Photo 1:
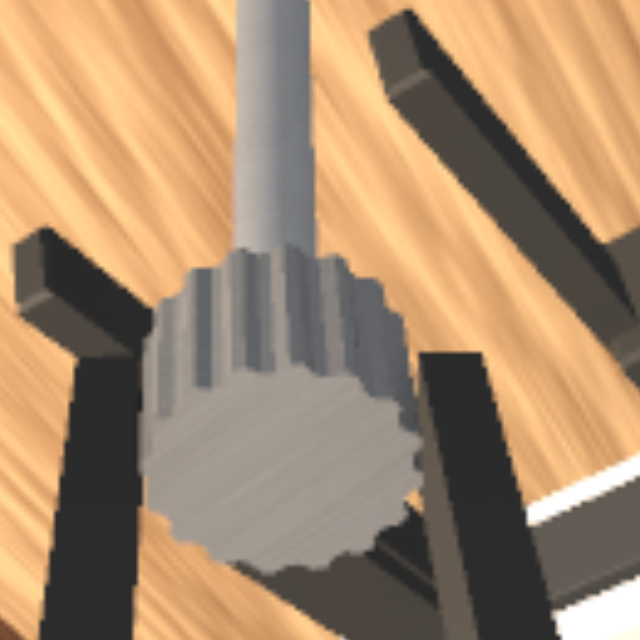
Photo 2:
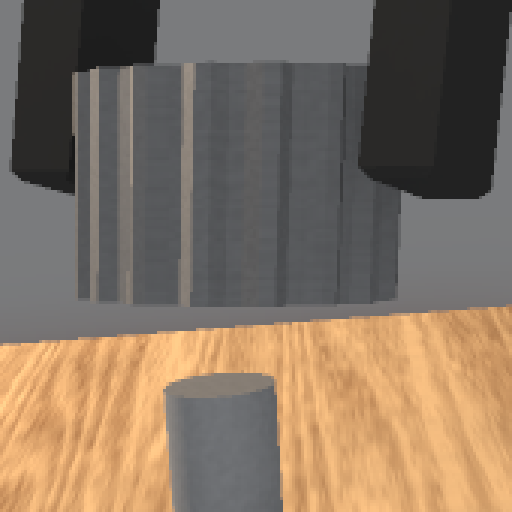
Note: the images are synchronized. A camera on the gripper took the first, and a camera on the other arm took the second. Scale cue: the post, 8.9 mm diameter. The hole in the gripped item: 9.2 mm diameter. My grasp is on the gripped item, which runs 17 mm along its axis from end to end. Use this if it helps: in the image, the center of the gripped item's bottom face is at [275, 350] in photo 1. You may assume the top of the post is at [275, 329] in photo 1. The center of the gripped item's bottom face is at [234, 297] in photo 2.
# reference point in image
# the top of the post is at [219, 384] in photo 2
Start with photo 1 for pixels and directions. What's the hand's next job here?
Swing the gripped item's back end 7 degrees further from the camera, pivoting on its leading end. Move the gripped item 3.5 mm further from the camera. Then push it straight on.
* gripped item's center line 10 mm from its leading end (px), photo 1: [278, 420]
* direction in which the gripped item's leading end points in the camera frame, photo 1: [-0.01, -0.62, 0.79]
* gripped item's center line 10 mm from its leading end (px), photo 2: [236, 167]
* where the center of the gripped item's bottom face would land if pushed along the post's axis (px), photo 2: [239, 375]
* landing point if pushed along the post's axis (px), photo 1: [275, 304]
